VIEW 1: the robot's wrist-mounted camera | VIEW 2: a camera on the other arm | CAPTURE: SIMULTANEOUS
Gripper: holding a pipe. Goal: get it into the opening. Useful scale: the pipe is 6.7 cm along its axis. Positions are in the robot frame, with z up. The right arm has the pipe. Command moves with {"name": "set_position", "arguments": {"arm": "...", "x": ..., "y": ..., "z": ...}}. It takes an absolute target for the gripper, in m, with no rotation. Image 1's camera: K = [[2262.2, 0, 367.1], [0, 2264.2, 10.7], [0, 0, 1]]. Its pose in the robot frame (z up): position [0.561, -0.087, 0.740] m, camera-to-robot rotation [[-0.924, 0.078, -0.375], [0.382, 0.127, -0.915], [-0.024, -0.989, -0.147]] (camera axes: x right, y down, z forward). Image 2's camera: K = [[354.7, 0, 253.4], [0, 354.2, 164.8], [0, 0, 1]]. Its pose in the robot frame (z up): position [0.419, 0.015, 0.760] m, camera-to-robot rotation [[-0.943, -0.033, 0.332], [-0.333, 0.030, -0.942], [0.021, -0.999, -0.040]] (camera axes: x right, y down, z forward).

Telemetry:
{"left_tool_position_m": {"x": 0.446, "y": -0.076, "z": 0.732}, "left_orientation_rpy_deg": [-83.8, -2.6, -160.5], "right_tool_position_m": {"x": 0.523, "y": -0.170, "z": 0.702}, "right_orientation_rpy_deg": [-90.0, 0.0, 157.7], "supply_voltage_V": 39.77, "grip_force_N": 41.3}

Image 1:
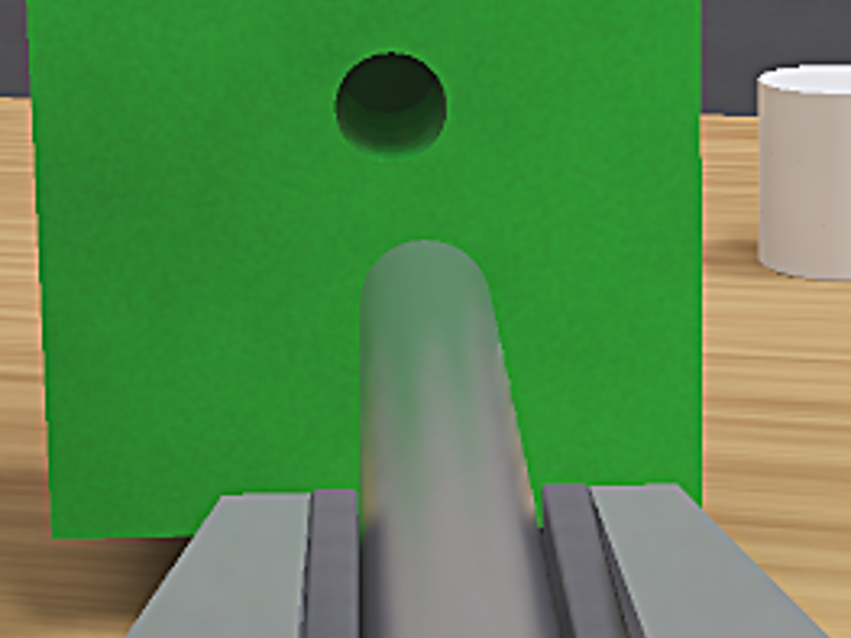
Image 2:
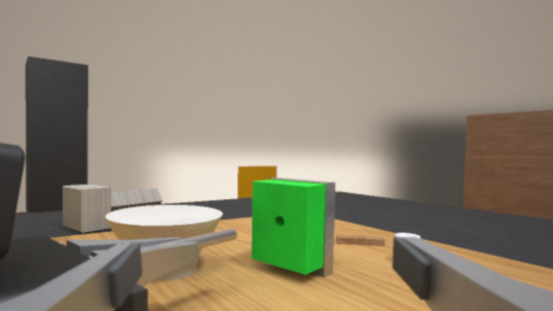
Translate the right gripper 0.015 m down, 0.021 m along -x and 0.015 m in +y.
{"name": "set_position", "arguments": {"arm": "right", "x": 0.502, "y": -0.155, "z": 0.687}}
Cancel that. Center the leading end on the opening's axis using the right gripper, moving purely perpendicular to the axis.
{"name": "set_position", "arguments": {"arm": "right", "x": 0.524, "y": -0.170, "z": 0.703}}
